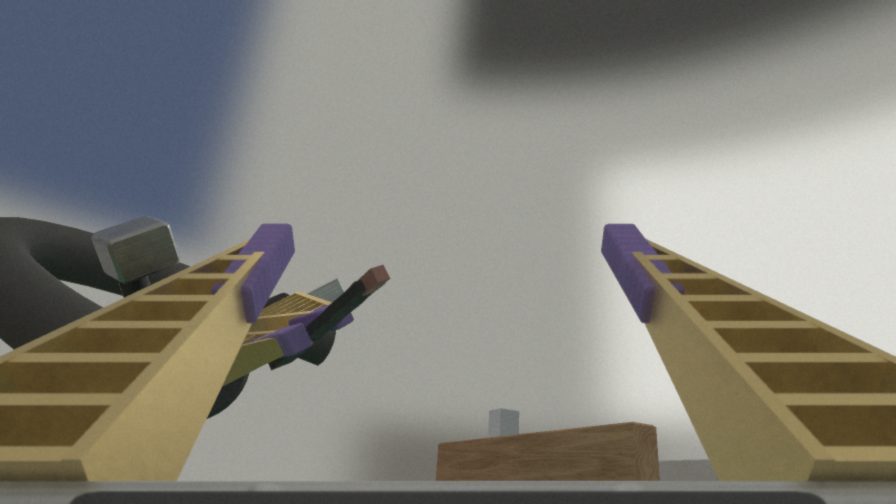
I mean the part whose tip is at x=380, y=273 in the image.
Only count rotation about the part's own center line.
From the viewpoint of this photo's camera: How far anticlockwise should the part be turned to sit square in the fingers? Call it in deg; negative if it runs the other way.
8.3
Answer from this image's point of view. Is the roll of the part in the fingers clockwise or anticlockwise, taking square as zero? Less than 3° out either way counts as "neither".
Clockwise
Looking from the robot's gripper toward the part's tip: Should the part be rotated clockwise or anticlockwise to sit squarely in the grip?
Clockwise
